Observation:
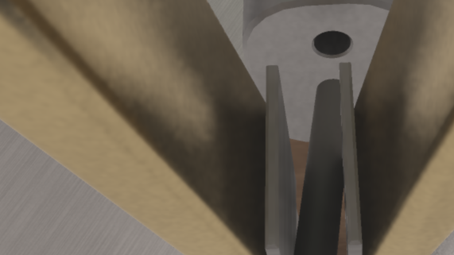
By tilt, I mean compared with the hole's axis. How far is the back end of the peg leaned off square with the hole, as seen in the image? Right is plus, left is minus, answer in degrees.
-7°
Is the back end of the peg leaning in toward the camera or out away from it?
toward
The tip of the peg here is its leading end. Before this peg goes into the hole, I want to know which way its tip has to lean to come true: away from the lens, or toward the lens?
Toward the lens
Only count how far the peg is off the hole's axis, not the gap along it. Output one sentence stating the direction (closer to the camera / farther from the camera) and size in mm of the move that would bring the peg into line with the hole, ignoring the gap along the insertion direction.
Move it 2.1 mm farther from the camera.
